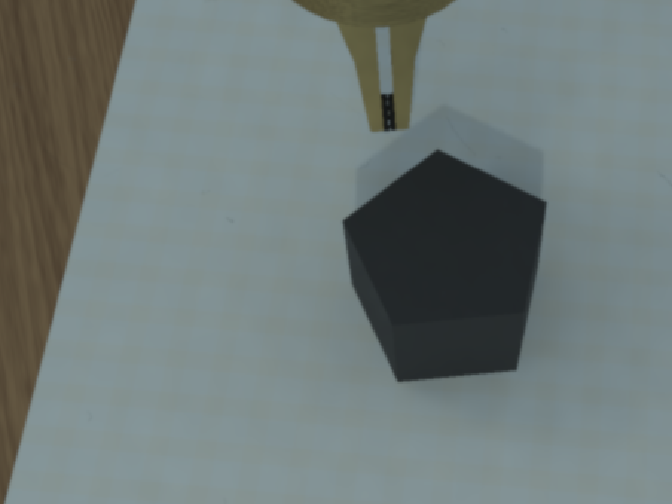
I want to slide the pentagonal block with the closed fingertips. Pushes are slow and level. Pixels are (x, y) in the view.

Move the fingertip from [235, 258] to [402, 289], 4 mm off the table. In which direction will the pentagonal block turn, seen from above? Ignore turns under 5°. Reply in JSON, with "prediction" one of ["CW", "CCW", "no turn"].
{"prediction": "no turn"}

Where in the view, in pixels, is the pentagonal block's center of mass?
[448, 273]

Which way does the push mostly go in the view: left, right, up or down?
right
